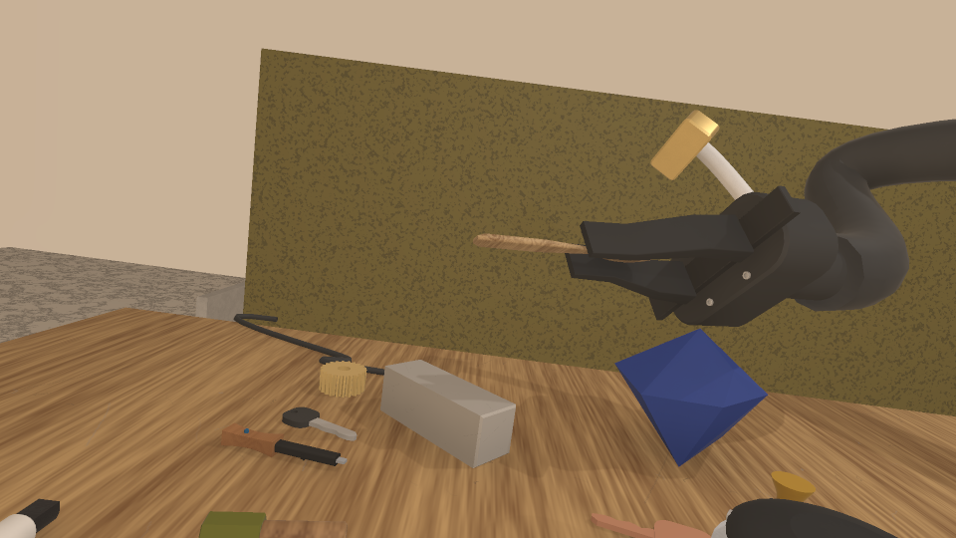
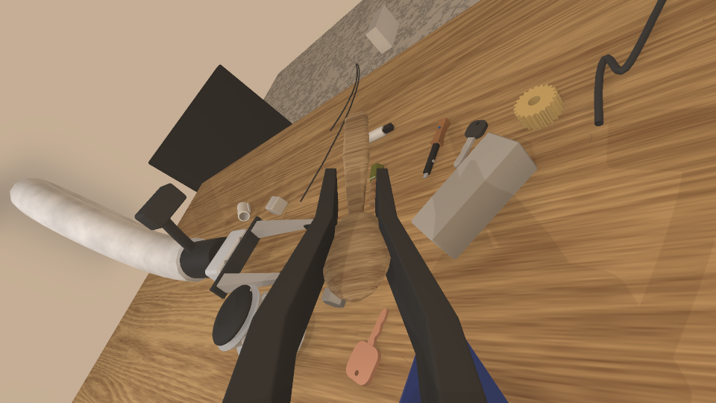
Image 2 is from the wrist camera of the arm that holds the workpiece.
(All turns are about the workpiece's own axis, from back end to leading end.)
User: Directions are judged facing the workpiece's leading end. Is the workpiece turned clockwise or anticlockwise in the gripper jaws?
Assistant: Clockwise
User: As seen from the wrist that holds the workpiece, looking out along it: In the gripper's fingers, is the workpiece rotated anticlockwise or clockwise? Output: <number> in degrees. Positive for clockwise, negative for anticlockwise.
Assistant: -18
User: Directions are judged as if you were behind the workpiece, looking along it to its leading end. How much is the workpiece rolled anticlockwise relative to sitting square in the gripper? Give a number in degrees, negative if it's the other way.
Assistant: 18
